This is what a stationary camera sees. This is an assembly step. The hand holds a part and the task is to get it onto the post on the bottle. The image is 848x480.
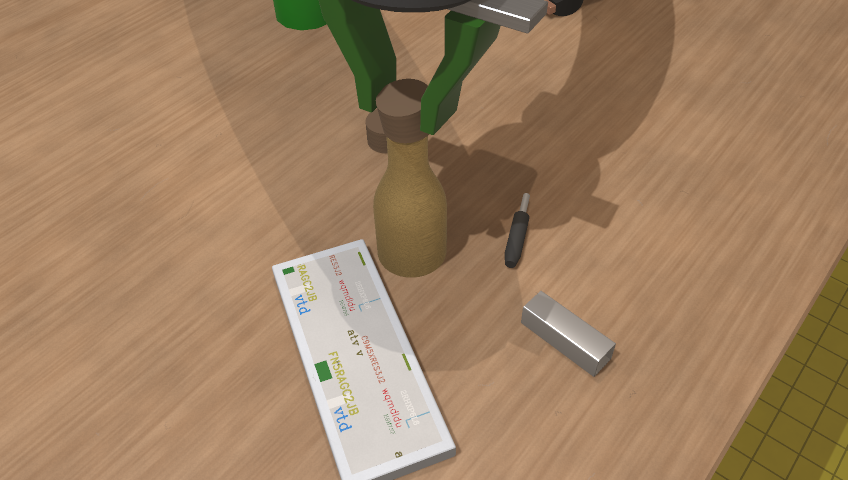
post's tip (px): (406, 131)
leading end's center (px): (409, 124)
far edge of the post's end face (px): (406, 118)
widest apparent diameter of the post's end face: 41 px
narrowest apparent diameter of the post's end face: 27 px
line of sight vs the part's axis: 48 degrees

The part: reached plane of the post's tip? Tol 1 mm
no
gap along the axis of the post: 9 mm
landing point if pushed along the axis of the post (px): (410, 138)

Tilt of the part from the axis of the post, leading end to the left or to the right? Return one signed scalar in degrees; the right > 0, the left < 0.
8

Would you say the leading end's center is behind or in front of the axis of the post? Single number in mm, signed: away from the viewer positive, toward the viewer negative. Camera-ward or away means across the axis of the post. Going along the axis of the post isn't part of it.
-5
